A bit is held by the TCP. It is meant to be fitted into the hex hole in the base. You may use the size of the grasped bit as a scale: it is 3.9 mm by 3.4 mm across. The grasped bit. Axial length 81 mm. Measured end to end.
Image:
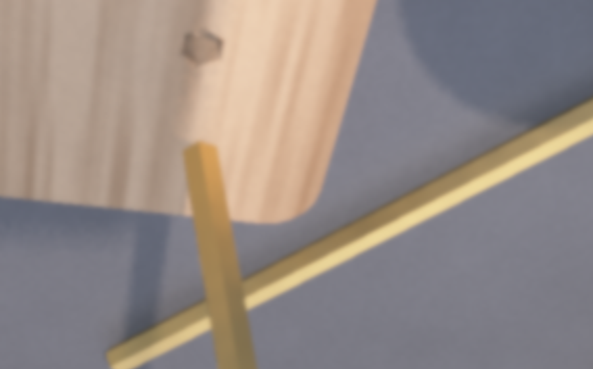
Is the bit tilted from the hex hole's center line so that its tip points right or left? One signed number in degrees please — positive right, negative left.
-5

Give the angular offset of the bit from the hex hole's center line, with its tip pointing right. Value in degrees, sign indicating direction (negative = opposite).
-5

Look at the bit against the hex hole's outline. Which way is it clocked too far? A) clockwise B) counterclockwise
B

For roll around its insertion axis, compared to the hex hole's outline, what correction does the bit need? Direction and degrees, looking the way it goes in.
Clockwise 13°

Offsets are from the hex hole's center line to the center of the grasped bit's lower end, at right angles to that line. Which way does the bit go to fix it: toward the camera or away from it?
Toward the camera, 4 mm.

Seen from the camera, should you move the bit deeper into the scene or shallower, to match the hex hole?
Shallower

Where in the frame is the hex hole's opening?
[202, 49]

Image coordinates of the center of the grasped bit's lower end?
[200, 154]

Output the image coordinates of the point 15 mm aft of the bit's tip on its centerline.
[220, 270]

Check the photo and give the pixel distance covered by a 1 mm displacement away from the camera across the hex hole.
8.5

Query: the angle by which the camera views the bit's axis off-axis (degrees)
44

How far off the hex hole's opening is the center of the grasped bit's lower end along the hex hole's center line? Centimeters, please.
1.0 cm

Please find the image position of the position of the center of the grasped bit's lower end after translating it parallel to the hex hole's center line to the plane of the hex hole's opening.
[196, 81]

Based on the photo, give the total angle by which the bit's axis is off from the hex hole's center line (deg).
5
